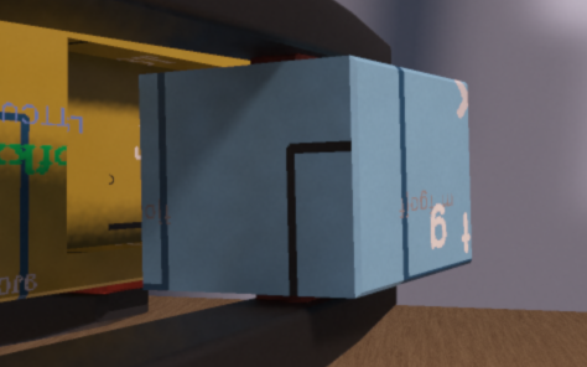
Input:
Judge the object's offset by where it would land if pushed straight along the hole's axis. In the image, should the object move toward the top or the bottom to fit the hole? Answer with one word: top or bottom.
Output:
top
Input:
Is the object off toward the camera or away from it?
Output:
toward
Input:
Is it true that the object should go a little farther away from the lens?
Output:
Yes
